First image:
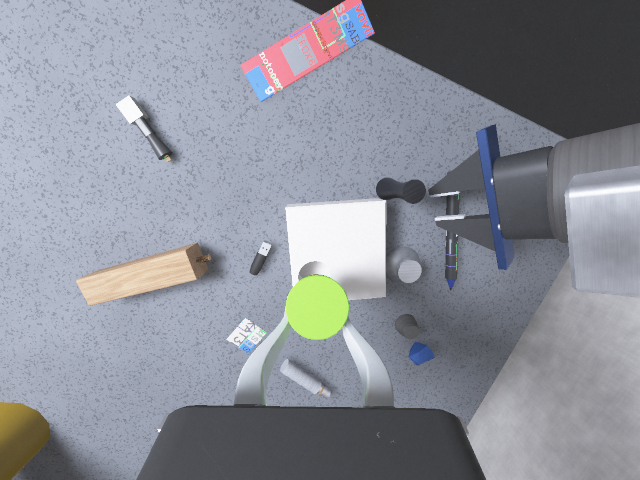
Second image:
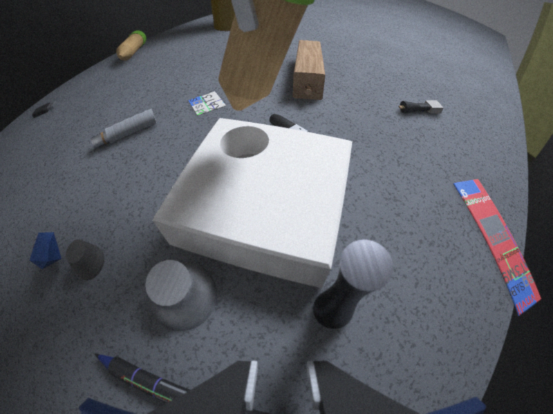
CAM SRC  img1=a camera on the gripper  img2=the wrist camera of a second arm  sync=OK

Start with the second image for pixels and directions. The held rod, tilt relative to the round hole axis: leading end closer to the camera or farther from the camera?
Farther

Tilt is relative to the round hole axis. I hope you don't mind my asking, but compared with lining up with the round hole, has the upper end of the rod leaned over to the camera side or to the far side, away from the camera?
Camera side

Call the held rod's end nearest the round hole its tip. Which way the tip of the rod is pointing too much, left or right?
It points too much to the left.
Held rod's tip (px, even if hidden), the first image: (315, 290)
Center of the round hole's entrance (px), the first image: (314, 277)
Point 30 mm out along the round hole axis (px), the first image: (317, 291)
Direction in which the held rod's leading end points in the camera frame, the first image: [-0.03, 0.10, 0.99]
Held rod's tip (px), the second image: (237, 107)
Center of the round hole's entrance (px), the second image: (244, 141)
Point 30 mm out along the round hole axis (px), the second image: (239, 98)
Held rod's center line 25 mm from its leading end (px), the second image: (249, 69)
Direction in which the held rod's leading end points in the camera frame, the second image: [-0.33, 0.51, 0.79]
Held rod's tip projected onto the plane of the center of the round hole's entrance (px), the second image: (241, 139)
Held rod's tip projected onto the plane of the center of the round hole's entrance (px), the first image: (313, 279)
